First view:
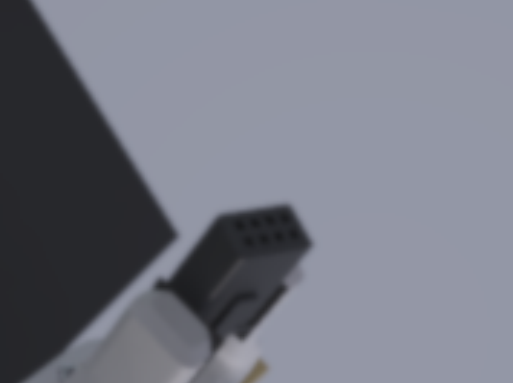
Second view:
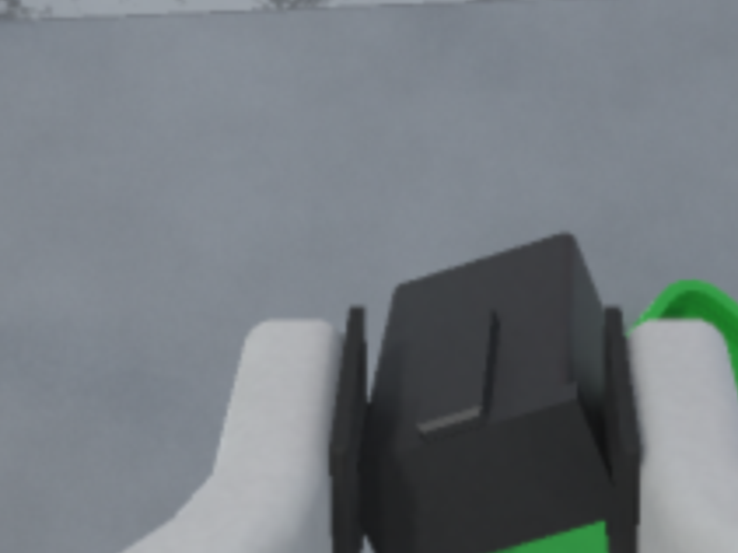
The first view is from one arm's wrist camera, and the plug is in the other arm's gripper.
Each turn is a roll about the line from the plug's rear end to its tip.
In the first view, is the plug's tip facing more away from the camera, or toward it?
Toward
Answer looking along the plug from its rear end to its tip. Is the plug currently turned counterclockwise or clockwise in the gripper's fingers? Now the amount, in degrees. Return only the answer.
Counterclockwise, 21 degrees
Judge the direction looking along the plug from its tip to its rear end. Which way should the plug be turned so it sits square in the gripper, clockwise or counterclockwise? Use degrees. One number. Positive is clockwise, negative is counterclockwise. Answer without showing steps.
-21
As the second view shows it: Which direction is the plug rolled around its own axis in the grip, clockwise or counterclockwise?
Counterclockwise
